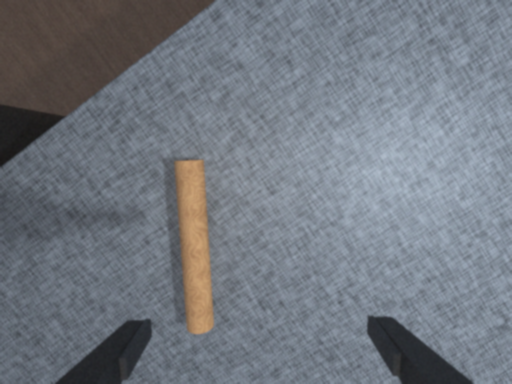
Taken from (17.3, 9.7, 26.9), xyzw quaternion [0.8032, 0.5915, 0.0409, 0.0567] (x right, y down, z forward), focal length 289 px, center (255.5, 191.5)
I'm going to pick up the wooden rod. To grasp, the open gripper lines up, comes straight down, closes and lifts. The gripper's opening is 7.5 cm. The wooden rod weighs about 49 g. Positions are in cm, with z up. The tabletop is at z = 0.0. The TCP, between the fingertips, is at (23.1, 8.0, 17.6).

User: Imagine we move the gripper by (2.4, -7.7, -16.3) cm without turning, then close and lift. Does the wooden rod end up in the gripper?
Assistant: Yes

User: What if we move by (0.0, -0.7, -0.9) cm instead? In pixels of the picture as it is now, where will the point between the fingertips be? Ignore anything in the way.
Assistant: (242, 315)

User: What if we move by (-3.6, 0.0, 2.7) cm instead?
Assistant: (216, 261)

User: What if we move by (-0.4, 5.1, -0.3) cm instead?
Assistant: (395, 269)

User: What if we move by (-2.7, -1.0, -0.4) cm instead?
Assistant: (209, 257)

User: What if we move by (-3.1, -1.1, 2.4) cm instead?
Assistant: (183, 285)

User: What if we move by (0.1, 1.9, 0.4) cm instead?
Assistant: (314, 318)

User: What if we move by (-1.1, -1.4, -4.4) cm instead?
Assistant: (225, 260)
